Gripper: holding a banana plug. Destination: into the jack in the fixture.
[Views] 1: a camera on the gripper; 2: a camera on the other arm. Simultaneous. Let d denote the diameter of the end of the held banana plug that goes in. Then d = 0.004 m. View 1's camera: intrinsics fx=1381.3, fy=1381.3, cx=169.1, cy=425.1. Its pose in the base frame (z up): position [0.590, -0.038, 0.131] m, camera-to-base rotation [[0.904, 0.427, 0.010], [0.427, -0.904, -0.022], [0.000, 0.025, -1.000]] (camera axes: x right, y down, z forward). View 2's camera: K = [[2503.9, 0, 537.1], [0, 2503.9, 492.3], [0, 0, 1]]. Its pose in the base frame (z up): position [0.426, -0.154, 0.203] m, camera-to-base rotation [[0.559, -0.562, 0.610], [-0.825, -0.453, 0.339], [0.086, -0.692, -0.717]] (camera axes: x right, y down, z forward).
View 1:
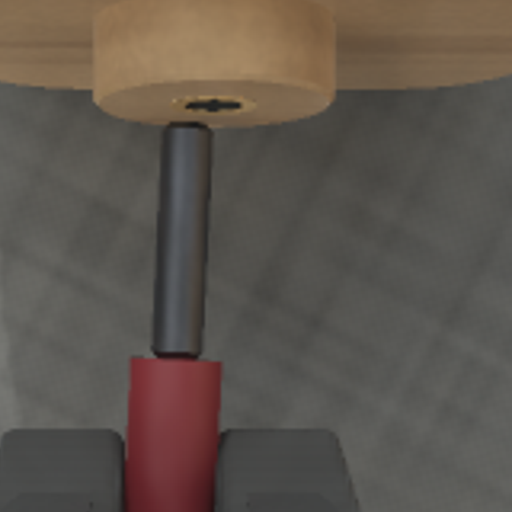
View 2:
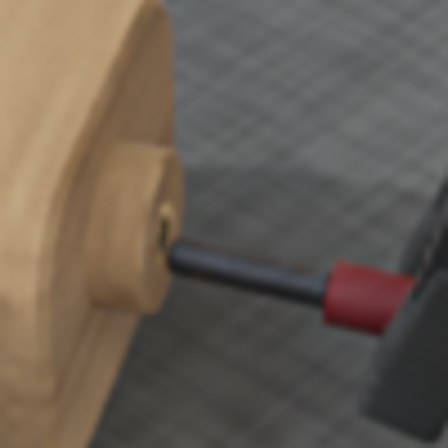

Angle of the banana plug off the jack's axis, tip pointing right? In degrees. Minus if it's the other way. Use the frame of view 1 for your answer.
2.8

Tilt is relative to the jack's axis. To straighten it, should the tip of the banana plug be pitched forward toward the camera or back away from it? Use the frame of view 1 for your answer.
The tip should be pitched back away from the camera.

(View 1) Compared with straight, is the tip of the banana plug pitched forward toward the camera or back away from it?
The tip is pitched forward toward the camera.

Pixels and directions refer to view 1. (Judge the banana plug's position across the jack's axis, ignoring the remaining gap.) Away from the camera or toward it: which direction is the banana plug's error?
Away from the camera.

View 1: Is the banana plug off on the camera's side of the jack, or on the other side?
the other side

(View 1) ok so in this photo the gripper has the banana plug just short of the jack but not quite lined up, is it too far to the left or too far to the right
too far to the left

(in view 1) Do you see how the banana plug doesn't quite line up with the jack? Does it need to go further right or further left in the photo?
It needs to go further right.

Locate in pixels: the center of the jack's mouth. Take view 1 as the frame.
(213, 105)

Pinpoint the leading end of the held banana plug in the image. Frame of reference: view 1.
(187, 123)

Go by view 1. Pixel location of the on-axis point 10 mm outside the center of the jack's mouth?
(213, 238)

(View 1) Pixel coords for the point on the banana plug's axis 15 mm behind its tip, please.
(178, 320)

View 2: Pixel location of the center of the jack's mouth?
(163, 234)

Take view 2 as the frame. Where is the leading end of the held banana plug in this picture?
(169, 254)

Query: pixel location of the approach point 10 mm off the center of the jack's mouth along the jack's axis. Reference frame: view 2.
(254, 249)

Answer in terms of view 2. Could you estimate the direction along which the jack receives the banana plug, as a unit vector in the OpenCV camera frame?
[-0.98, -0.17, 0.05]

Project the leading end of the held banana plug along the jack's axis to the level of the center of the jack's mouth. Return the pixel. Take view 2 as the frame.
(159, 252)

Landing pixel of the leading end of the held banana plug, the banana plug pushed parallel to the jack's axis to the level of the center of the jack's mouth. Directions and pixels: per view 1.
(187, 108)
